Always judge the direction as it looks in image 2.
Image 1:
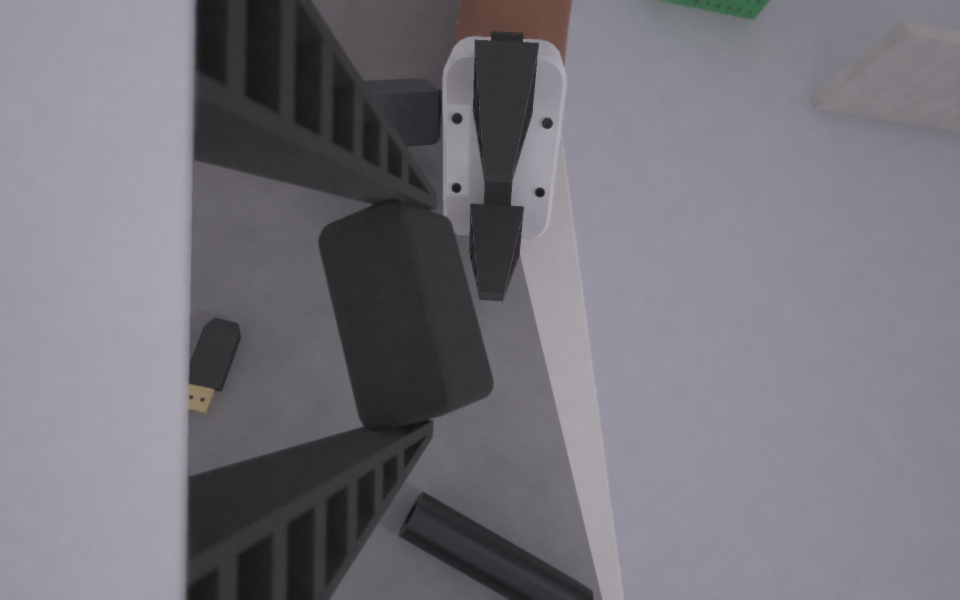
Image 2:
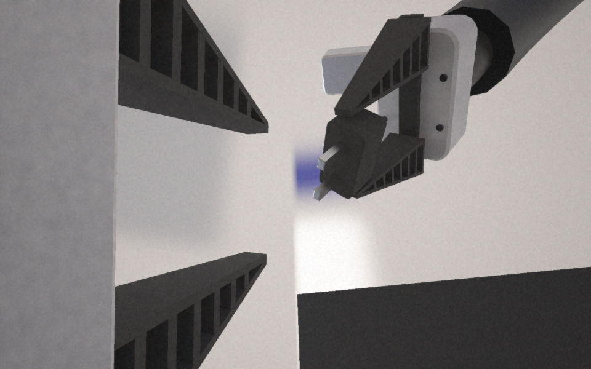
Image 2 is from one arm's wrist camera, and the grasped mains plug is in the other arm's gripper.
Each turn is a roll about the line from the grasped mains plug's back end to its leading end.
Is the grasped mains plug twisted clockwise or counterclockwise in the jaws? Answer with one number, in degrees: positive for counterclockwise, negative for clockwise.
-17
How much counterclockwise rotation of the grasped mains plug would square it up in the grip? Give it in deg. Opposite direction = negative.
17
